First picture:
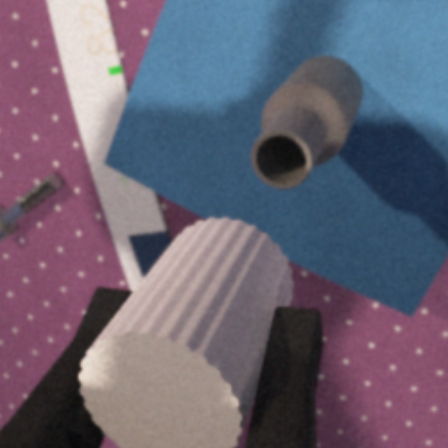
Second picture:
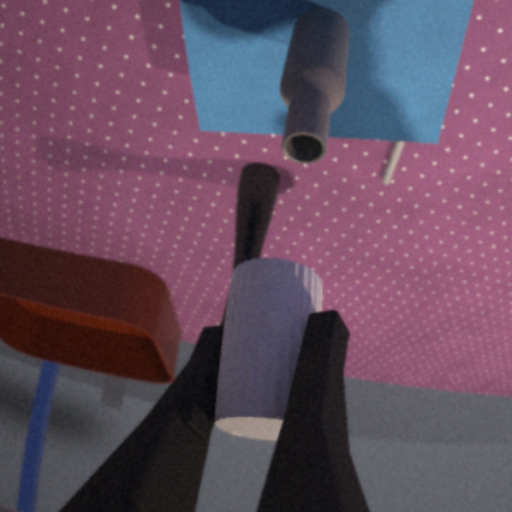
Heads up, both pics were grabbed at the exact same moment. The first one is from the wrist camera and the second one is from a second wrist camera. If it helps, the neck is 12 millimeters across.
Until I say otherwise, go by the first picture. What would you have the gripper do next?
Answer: Move the held cap 0.1 cm left and 0.4 cm toward the top of the picture. Then guide it straight on.

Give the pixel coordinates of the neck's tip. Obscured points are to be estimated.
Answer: x=281, y=160

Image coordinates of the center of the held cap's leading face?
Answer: x=229, y=277

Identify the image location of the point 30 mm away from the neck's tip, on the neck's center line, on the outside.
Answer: x=240, y=221

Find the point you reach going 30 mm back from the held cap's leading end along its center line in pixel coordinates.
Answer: x=159, y=403

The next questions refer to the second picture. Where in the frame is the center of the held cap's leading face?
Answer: x=276, y=282

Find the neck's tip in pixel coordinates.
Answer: x=304, y=148

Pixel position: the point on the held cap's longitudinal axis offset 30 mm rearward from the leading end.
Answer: x=267, y=428

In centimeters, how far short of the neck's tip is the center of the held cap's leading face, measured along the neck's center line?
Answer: 4.1 cm

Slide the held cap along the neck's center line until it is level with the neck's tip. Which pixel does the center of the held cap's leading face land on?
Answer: x=294, y=139

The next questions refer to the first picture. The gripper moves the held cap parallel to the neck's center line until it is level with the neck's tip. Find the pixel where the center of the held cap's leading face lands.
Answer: x=286, y=179

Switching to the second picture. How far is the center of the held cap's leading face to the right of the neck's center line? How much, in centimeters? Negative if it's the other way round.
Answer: -0.3

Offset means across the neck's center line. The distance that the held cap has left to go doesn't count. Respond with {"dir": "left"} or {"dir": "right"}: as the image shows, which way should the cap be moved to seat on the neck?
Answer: {"dir": "right"}

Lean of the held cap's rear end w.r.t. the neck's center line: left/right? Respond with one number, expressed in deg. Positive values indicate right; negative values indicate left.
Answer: 0
